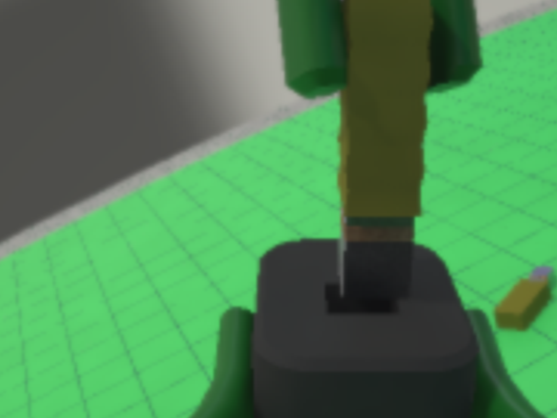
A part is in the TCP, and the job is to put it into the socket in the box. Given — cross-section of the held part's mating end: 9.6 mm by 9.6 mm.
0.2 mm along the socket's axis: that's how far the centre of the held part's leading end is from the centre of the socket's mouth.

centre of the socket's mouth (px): (361, 298)
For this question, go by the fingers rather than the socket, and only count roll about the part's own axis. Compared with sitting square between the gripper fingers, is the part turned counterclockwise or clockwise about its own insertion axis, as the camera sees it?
Clockwise
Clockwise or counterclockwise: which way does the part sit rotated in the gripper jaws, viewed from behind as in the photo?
Clockwise
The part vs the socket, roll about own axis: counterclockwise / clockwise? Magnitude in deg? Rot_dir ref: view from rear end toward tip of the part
counterclockwise, 0.5°
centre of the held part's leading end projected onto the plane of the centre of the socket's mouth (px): (373, 286)
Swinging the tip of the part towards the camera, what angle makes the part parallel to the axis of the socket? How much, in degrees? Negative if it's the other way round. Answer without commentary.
0.0
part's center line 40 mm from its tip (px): (383, 11)
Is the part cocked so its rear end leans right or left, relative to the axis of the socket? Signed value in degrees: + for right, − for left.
0.0
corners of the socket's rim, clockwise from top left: (324, 283), (392, 284), (400, 314), (327, 314)
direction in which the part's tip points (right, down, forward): [0.00, 0.87, 0.50]
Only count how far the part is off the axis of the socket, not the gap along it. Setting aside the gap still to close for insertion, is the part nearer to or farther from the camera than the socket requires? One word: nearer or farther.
farther
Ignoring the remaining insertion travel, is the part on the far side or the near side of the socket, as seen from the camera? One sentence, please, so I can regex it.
It is on the far side.
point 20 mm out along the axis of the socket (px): (366, 163)
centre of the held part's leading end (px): (373, 285)
